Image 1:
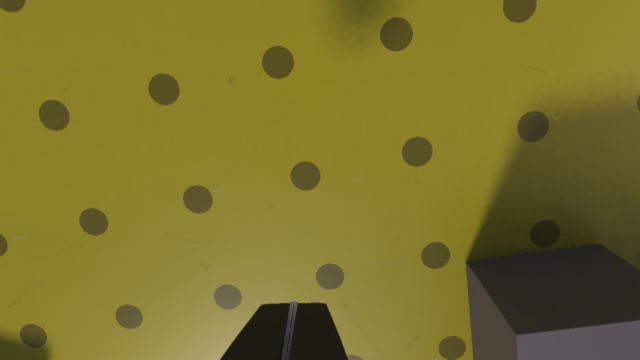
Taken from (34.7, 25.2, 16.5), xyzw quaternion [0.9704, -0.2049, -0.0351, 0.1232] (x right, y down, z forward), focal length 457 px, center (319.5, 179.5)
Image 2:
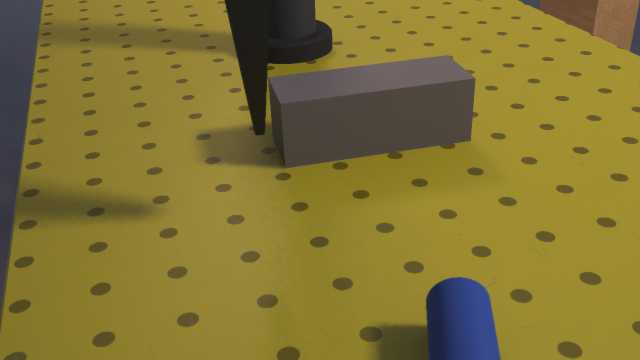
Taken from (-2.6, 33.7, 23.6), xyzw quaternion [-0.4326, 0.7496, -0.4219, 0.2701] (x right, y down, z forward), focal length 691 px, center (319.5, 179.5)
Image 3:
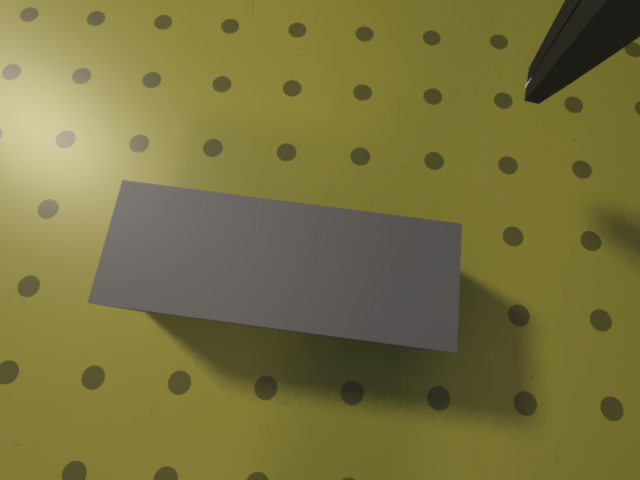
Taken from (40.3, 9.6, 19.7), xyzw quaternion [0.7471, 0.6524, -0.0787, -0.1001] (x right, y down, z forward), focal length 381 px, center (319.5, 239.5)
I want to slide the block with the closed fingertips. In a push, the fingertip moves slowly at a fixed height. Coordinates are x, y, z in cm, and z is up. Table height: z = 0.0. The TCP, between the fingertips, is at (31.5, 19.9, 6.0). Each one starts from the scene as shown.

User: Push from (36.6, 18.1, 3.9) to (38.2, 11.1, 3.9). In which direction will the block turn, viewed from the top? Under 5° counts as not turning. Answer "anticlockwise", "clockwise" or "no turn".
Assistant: clockwise

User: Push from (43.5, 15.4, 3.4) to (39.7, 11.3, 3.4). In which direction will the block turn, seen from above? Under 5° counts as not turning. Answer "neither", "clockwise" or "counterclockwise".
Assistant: counterclockwise

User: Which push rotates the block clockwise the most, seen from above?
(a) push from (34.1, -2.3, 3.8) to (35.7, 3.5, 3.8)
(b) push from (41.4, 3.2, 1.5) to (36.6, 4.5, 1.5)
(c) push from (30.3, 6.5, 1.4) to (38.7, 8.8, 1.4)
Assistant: (b)

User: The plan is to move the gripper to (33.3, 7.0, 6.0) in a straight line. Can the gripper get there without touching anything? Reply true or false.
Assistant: true

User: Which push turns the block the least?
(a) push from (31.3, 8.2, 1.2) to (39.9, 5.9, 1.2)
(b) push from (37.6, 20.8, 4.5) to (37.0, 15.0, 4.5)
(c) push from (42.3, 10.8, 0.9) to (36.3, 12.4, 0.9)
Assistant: (b)

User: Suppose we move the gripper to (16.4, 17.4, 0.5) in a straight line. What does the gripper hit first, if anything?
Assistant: The rod

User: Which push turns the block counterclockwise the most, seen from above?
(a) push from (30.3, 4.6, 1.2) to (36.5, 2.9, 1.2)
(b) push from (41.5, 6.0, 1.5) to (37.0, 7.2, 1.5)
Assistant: (a)

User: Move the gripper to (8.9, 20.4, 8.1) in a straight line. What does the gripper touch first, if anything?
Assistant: Nothing
